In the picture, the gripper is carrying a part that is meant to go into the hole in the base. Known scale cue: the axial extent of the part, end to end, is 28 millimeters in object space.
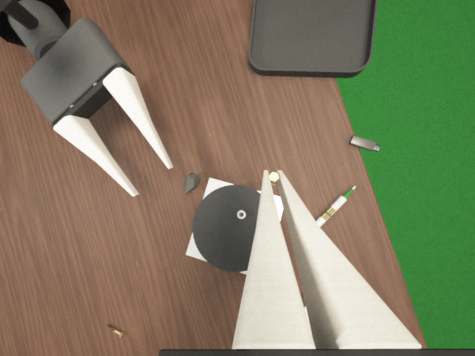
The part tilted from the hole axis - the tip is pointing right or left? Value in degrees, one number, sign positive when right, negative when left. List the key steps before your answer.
Tip at [273, 182]
20 mm back along its center line: [273, 178]
If it were straight, that would be at [275, 177]
The difference has a component of 2.2 px left
At about 1.48 px/mm, that's 2.2 / 1.48 = 1.5 mm
Its back end leans asin(1.5 / 20) = 4° that way, so its tip points right
Final answer: 4

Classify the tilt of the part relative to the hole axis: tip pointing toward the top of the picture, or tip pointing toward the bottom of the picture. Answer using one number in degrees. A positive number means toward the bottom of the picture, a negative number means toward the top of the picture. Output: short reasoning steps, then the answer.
Tip at [273, 182]
20 mm back along its center line: [273, 178]
If it were straight, that would be at [275, 177]
The difference has a component of 1.0 px toward the bottom of the picture
At about 1.43 px/mm, that's 1.0 / 1.43 = 0.7 mm
Its back end leans asin(0.7 / 20) = 2° that way, so its tip points toward the top of the picture
Final answer: -2

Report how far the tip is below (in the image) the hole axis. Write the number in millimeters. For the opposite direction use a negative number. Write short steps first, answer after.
Tip at [273, 182], hole at [241, 214]
Gap along the axis ≈ 88.6 mm
Pushed straight in, it lands at [266, 196]
Its miss has a component of 18.3 px toward the top of the picture
Scale that way ≈ 0.85 px/mm
Offset = 18.3 / 0.85 = 21.5 mm
Final answer: -21.5
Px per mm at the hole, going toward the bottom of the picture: 0.9
